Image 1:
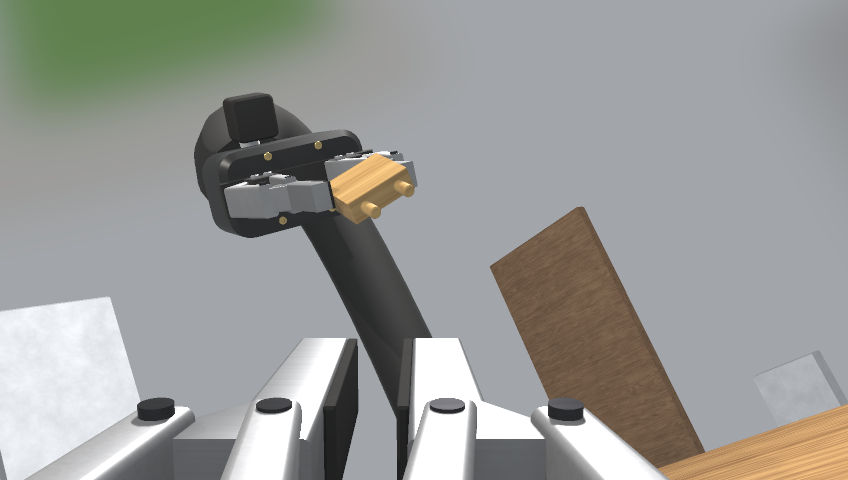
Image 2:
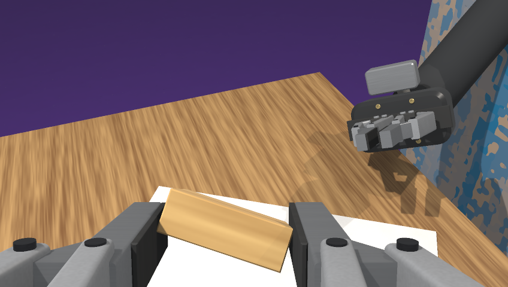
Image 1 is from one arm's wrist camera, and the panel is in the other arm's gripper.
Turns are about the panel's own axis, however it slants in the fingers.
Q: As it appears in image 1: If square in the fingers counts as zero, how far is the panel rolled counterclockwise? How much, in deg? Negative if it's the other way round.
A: 18
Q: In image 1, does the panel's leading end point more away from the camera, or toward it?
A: toward
